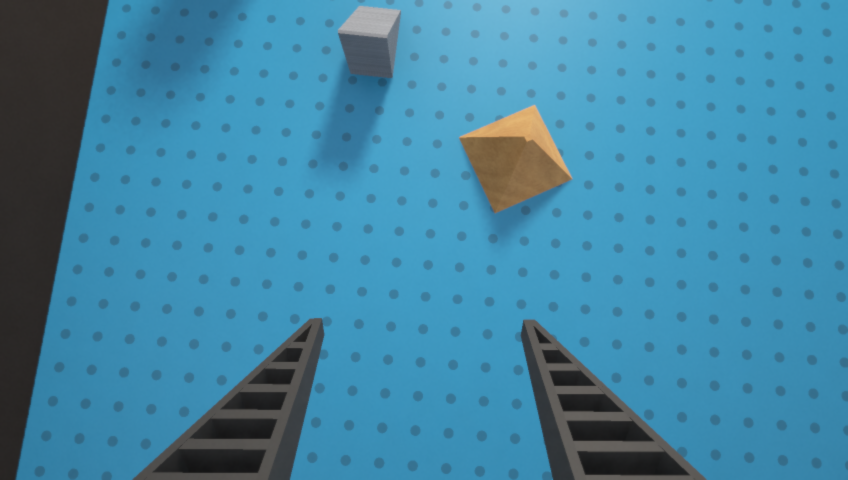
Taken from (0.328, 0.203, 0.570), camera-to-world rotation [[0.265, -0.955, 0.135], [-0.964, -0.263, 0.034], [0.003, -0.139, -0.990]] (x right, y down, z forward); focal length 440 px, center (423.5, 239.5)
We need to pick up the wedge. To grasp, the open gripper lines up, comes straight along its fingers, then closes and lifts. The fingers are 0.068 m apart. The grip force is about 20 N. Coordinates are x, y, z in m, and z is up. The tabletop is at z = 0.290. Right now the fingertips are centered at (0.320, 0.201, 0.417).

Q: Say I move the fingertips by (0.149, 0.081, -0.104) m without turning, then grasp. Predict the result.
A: It's held firmly, and lifts cleanly.
